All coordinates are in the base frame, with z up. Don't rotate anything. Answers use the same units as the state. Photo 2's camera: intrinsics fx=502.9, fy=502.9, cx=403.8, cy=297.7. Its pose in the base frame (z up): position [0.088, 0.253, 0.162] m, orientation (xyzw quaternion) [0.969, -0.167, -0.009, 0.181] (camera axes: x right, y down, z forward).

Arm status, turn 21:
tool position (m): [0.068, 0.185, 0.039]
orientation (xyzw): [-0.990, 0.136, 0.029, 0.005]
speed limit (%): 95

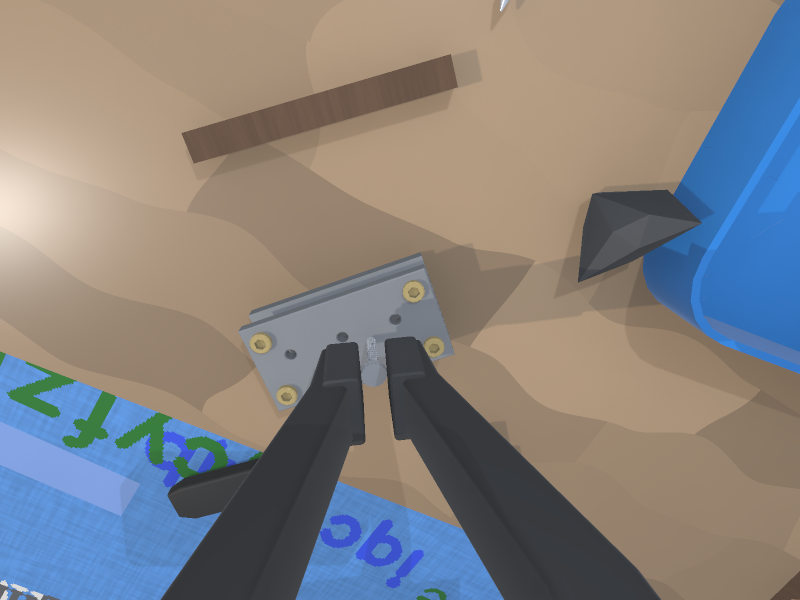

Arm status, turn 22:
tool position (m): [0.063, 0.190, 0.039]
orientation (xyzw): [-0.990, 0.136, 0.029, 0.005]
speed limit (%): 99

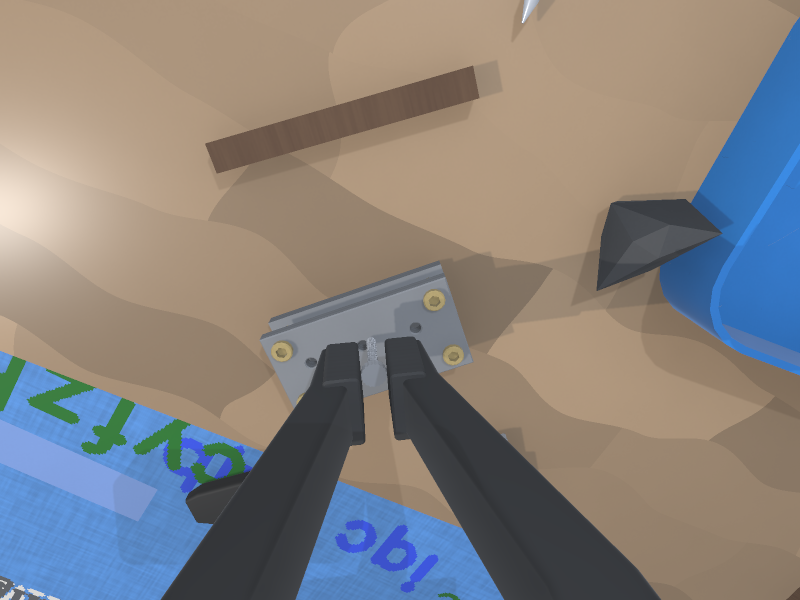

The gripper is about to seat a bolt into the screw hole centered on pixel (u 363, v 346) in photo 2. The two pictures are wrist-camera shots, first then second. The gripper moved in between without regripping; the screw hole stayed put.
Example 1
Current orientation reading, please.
[-0.990, 0.136, 0.029, 0.005]

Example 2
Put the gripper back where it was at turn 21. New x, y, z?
[0.068, 0.185, 0.039]

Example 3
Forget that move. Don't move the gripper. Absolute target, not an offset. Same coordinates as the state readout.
[0.063, 0.190, 0.039]
